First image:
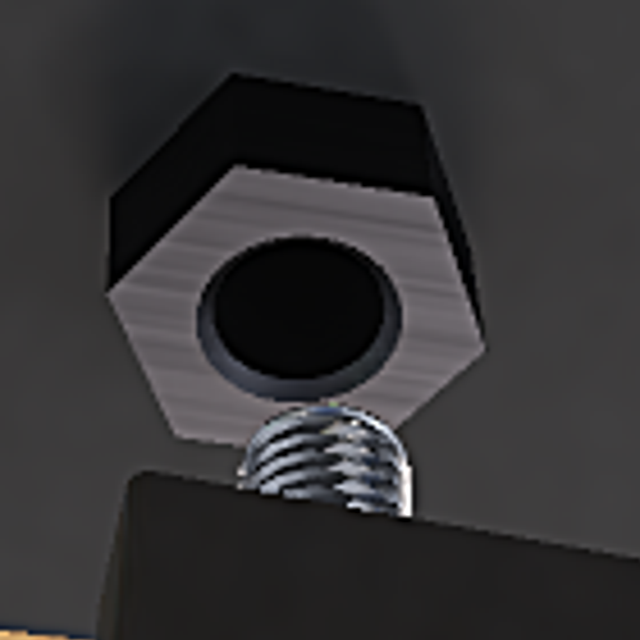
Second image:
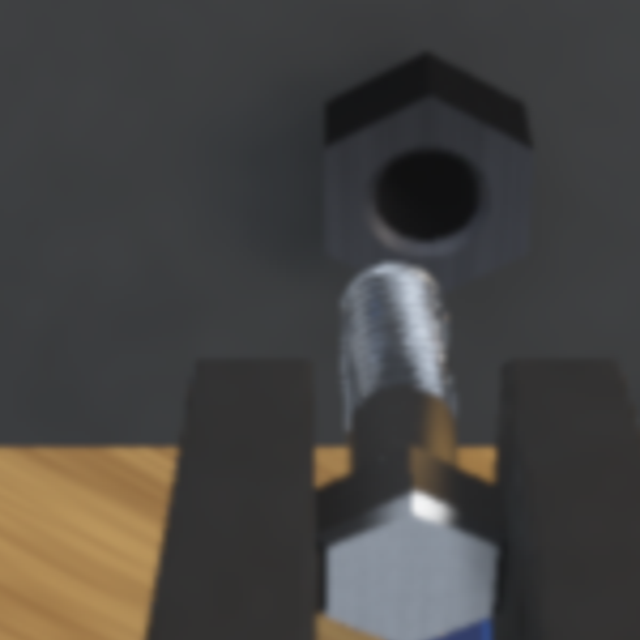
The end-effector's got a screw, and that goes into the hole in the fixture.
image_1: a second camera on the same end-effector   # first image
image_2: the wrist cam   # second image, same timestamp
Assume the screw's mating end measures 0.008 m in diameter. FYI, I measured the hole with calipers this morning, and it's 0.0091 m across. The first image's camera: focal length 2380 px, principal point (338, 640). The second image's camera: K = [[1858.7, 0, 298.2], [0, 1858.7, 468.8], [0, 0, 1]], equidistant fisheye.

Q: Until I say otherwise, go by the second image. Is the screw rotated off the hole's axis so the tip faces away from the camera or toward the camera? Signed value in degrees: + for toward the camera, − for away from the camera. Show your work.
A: Tip at (392, 303)
30 mm back along its center line: (410, 576)
If it were straight, that would be at (404, 558)
The difference has a component of 18.4 px away from the camera
At about 11.46 px/mm, that's 18.4 / 11.46 = 1.6 mm
Its back end leans asin(1.6 / 30) = 3° that way, so its tip points toward the camera
=> 3
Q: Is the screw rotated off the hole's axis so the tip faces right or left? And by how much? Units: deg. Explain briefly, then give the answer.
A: Tip at (392, 303)
30 mm back along its center line: (410, 576)
If it were straight, that would be at (404, 558)
The difference has a component of 5.2 px right
At about 15.33 px/mm, that's 5.2 / 15.33 = 0.3 mm
Its back end leans asin(0.3 / 30) = 1° that way, so its tip points left
=> left, 1°
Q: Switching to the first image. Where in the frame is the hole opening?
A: (299, 322)
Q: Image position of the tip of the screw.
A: (325, 464)
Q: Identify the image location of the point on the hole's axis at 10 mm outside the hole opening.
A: (307, 444)
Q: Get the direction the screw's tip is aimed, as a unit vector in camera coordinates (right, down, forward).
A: [0.01, -0.70, 0.71]
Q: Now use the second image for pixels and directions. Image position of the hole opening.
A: (427, 202)
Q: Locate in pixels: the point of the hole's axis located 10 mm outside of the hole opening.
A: (432, 265)
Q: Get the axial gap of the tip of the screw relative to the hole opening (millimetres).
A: 15.5 mm
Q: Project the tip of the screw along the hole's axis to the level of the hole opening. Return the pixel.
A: (388, 202)
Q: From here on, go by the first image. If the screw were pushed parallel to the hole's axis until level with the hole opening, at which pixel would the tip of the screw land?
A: (312, 270)
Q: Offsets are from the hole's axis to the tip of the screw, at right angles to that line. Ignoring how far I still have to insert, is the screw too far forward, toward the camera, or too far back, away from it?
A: It's too far forward.
